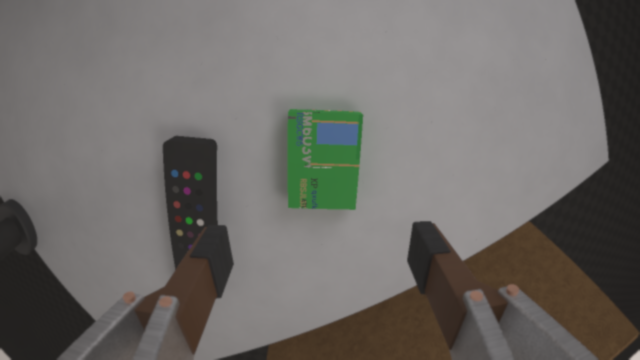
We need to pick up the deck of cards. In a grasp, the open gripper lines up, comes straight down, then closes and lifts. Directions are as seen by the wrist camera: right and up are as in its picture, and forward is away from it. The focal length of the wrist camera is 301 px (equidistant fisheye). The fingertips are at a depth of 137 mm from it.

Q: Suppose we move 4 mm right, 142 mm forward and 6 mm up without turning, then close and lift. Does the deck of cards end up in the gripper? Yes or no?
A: Yes
